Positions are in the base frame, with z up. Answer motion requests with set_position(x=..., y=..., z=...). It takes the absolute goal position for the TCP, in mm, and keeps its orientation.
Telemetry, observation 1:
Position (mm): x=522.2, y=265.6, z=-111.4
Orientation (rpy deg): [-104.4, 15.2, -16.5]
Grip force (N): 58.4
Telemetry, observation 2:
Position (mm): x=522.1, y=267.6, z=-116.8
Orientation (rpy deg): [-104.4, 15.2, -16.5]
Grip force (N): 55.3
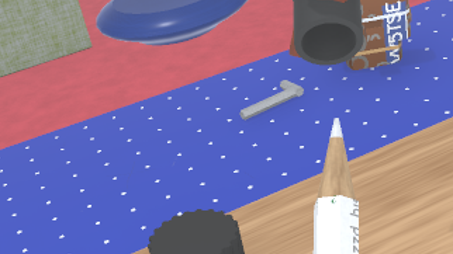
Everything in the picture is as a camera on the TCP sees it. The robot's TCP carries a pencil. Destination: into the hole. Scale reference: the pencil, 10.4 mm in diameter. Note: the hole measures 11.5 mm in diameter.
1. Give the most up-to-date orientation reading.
[-104.4, 15.2, -16.5]

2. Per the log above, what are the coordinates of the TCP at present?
x=522.1, y=267.6, z=-116.8
